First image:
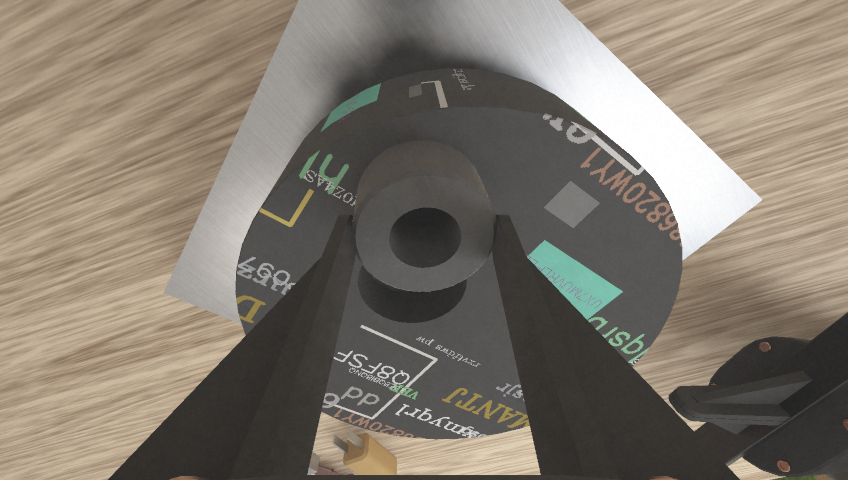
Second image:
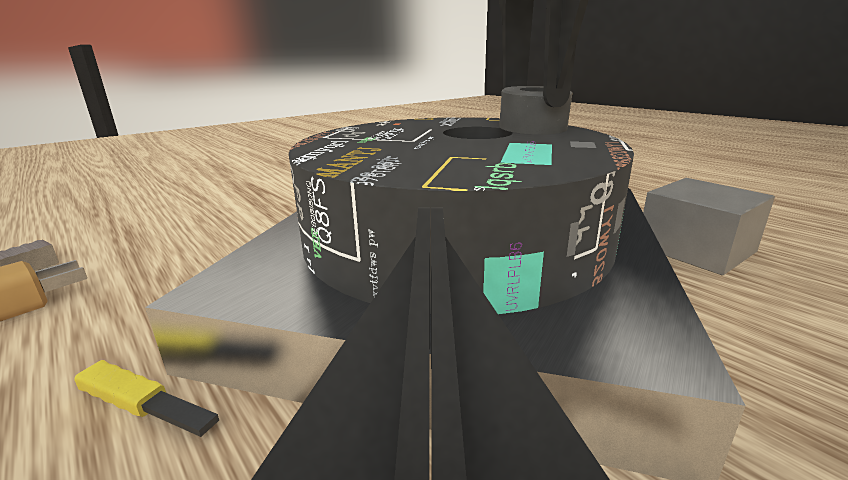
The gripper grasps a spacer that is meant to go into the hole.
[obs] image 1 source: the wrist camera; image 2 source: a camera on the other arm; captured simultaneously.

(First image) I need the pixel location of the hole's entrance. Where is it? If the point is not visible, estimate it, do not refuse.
[412, 284]
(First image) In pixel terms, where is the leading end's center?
[420, 201]
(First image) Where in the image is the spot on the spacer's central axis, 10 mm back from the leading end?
[422, 220]
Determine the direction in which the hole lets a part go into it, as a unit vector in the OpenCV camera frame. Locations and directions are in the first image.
[-0.03, -0.56, 0.83]
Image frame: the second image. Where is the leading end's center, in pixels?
[532, 127]
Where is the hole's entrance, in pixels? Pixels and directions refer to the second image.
[477, 132]
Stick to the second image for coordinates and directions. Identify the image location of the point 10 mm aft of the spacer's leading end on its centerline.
[534, 106]
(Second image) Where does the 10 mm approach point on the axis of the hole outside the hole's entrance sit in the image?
[478, 111]
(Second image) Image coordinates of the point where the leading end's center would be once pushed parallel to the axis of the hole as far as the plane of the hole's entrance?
[532, 128]
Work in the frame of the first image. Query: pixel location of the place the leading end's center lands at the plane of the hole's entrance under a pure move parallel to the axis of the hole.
[420, 199]
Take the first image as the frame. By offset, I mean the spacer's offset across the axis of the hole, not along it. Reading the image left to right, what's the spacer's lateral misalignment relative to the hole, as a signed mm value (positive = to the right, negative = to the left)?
+3.0 mm
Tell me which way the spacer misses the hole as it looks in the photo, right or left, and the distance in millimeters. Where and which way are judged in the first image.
Right, 3.0 millimeters
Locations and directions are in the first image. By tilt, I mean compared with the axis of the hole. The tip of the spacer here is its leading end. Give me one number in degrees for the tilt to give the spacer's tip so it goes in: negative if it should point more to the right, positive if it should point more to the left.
-2°
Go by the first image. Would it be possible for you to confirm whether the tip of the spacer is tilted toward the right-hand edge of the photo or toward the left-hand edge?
It is tilted toward the left-hand edge.
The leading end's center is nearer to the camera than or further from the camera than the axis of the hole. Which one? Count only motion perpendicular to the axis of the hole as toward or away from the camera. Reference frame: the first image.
nearer
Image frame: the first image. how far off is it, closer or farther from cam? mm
closer, 29.7 mm
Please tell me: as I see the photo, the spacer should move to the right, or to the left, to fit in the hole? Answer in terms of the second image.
To the left
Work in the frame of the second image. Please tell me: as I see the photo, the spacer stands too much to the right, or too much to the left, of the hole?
Too much to the right
